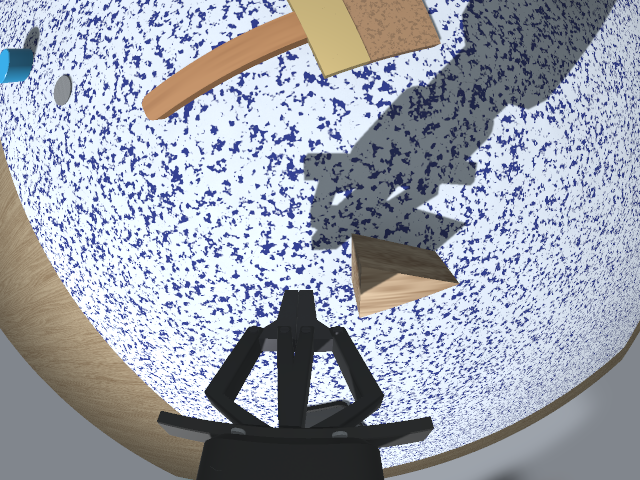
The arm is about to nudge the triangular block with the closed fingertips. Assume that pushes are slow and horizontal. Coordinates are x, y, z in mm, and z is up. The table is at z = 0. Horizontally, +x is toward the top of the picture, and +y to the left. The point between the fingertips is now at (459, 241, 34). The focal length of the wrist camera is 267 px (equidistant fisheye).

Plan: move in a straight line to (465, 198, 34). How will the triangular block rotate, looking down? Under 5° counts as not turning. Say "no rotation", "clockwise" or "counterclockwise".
no rotation

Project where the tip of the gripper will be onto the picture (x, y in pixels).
(371, 287)

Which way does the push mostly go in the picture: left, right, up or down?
right

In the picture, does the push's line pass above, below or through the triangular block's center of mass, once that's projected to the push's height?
Through it
